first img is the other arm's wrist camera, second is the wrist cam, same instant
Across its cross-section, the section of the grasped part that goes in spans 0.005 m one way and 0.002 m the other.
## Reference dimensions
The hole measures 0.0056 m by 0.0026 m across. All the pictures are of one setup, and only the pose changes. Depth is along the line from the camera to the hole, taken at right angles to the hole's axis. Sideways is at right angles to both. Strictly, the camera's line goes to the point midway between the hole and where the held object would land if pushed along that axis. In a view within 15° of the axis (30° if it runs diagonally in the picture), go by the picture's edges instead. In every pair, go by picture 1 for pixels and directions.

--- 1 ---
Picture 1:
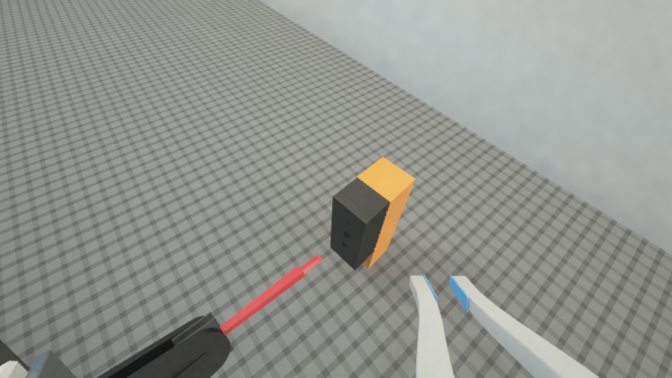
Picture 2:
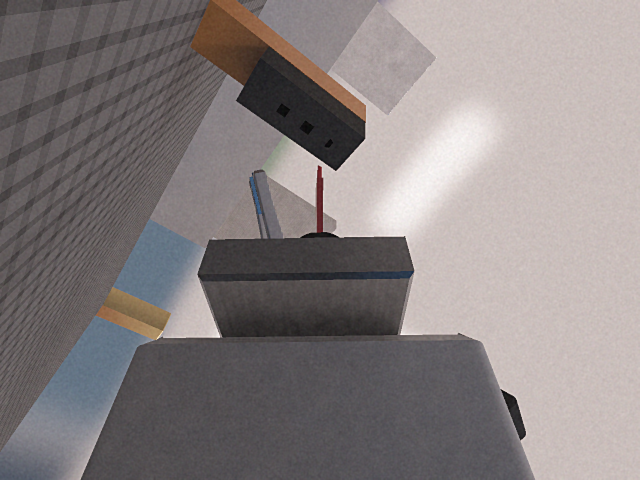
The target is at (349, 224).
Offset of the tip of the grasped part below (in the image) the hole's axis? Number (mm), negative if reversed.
3
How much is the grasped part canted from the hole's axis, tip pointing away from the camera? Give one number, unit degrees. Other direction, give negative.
3.2

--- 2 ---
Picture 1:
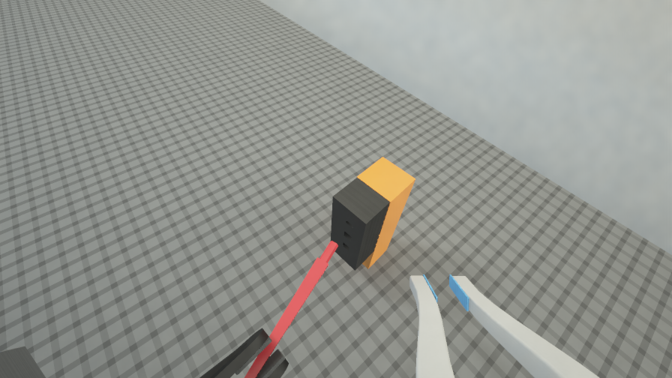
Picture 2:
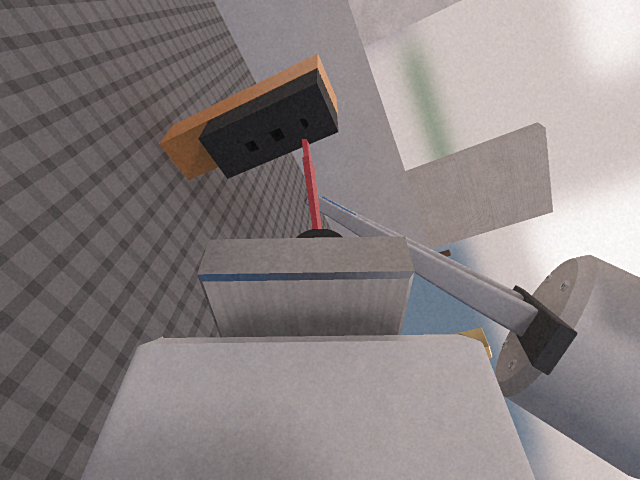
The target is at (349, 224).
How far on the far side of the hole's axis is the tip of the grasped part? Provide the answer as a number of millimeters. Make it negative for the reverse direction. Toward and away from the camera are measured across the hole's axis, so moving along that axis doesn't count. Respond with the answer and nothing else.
-1
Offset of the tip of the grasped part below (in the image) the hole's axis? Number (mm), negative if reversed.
2
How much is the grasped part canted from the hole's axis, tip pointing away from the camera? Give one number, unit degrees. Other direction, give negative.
5.2

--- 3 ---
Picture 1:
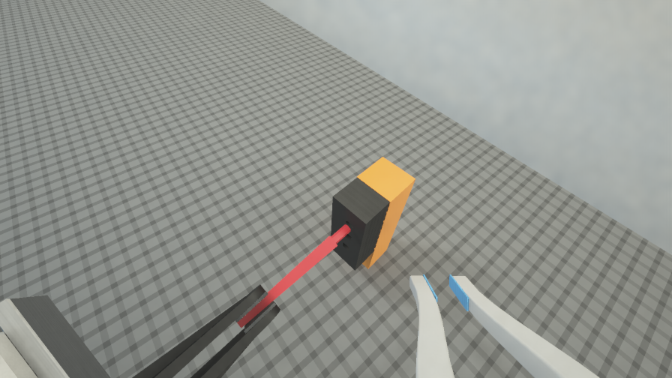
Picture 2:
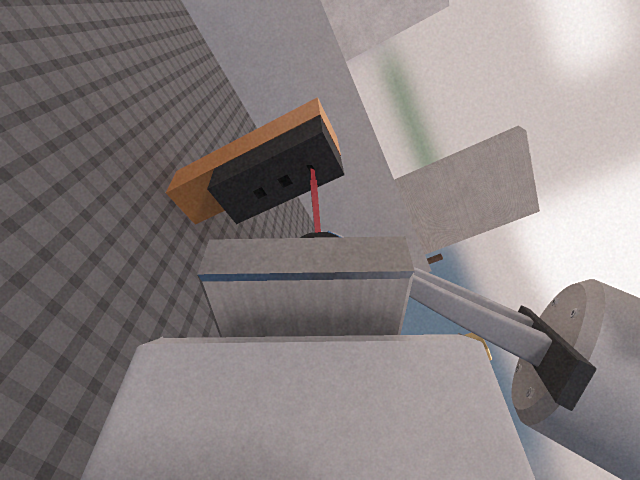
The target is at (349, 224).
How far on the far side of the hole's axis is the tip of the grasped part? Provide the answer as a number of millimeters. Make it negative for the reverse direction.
0
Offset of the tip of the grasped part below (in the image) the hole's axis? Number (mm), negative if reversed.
1
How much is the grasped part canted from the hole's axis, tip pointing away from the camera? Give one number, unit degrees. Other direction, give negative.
0.0

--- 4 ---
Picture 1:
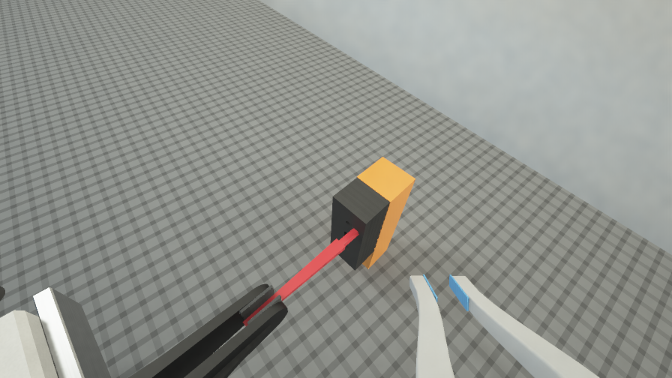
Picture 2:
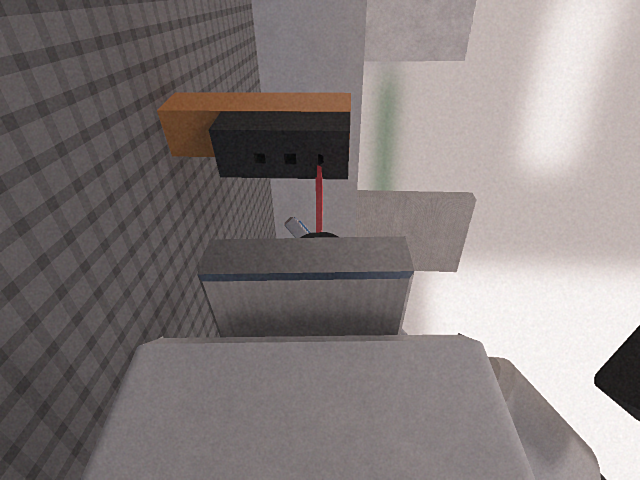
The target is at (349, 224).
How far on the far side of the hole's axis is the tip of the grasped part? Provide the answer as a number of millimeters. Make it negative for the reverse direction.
-1
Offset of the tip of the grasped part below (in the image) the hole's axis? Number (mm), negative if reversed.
5
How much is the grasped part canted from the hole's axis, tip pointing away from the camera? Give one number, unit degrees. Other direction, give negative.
3.6
